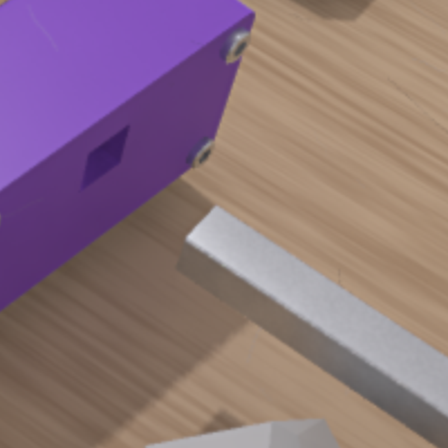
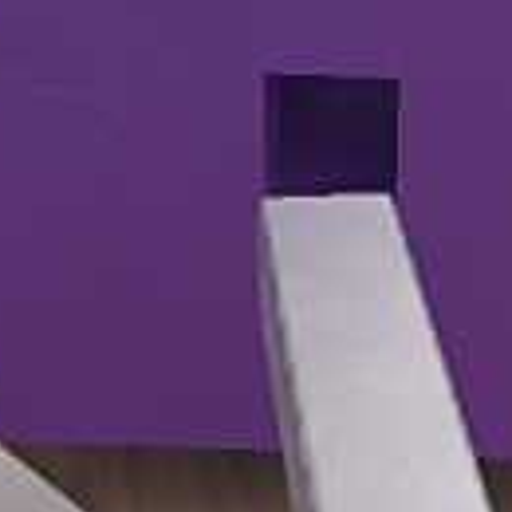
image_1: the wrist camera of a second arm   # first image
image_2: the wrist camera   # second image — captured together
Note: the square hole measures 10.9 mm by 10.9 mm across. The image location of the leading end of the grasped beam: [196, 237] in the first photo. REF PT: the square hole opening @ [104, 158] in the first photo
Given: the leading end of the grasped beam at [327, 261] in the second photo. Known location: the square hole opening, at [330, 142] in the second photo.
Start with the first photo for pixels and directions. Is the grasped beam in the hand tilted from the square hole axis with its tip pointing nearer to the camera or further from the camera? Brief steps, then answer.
If it were straight, the grasped beam would be seen about 73° from end-on
It's seen about 78° from end-on
Its tail end leans 78 - 73 = 5° further from the camera, so its tip points nearer to the camera
Answer: Nearer

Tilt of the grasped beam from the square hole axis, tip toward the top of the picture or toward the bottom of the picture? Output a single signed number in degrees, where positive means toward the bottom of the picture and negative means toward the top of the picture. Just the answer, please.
6

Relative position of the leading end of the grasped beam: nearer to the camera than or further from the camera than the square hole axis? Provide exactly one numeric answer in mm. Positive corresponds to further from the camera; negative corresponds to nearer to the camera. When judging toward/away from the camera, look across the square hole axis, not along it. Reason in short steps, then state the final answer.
The first photo: tip at [196, 237], square hole at [104, 158]
The second photo: tip at [327, 261], square hole at [330, 142]
Let g be the gap along the axis, d the offset away from the first photo's camera, and s the offset downward in the first photo
s ≈ 0.5 mm
In the first photo it looks 21.5 mm out along the axis: 0.93 g + 0.36 d = 21.5
In the second photo it looks 0.9 mm across the axis (right is positive): 0.68 d - 0.73 s = 0.9
Solving: g = 22.4 mm, d = 1.9 mm
Answer: 1.9

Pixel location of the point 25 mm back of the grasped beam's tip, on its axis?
[313, 316]

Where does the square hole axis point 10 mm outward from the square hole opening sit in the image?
[144, 191]

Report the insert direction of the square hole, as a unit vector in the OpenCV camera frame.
[-0.67, -0.65, 0.35]

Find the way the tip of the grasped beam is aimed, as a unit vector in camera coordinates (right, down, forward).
[-0.76, -0.58, 0.29]

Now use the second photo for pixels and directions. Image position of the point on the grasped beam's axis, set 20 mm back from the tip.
[353, 372]

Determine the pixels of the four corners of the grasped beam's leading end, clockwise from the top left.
[256, 198], [394, 193], [394, 322], [261, 328]

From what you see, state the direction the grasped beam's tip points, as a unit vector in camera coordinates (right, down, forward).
[-0.13, -0.54, 0.83]

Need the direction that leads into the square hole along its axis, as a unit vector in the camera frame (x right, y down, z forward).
[0.00, -0.52, 0.85]

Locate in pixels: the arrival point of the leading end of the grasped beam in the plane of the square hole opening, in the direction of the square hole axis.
[339, 164]

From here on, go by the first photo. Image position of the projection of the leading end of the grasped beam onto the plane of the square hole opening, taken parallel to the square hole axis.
[105, 162]

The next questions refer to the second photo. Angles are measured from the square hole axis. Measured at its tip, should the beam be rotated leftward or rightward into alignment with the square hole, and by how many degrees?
Rightward, 8°

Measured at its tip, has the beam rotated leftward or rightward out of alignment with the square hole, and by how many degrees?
Leftward, 8°

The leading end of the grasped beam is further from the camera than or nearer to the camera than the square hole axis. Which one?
Further
